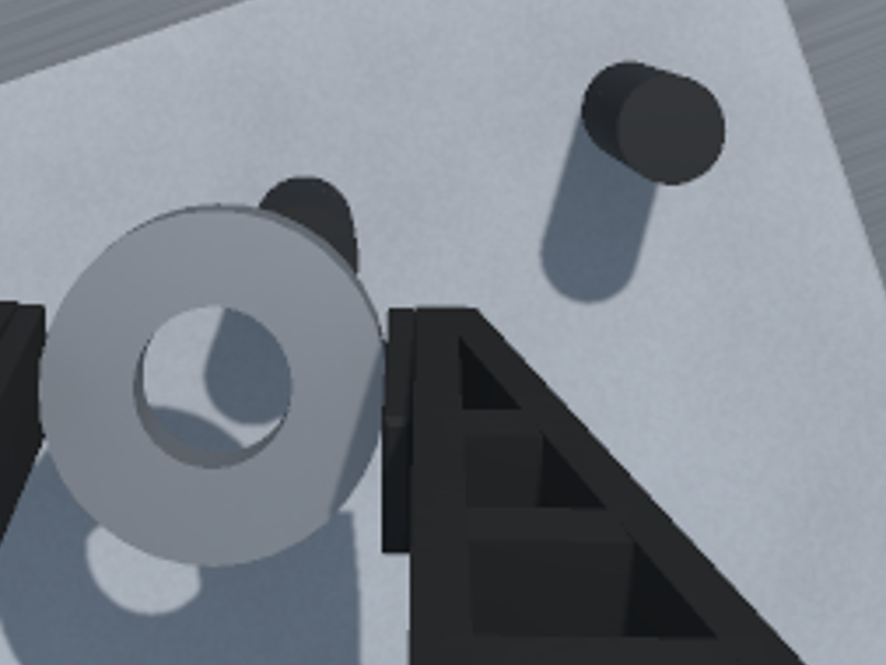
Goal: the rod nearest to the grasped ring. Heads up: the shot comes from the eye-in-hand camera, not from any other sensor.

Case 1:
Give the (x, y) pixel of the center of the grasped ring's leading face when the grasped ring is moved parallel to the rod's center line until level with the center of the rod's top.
(227, 337)

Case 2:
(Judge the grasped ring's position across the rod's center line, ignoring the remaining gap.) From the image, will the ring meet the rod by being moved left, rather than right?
No

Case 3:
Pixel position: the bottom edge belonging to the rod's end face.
(303, 317)

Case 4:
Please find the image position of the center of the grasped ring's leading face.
(219, 373)

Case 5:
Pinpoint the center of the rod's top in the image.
(303, 261)

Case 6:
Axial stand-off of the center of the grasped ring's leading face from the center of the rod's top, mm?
Can't tell exactly from nearly end-on: roughly 11 to 27 mm. A look from the side would settle it.

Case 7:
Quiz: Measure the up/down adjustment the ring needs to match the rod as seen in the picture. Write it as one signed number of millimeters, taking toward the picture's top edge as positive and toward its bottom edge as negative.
+6 mm

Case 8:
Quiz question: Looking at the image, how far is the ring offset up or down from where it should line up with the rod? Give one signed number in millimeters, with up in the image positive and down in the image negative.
-6 mm

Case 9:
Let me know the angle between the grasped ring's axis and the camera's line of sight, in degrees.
15 degrees
